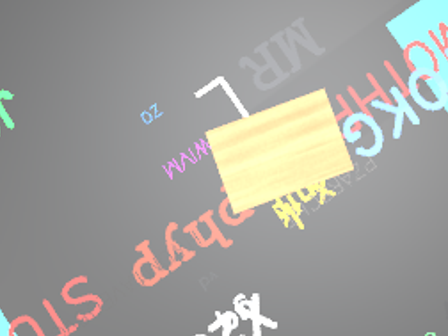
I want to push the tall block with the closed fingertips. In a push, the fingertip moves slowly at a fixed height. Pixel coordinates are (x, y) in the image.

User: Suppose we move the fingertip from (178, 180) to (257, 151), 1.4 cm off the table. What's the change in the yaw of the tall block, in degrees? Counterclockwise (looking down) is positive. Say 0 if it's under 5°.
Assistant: 0
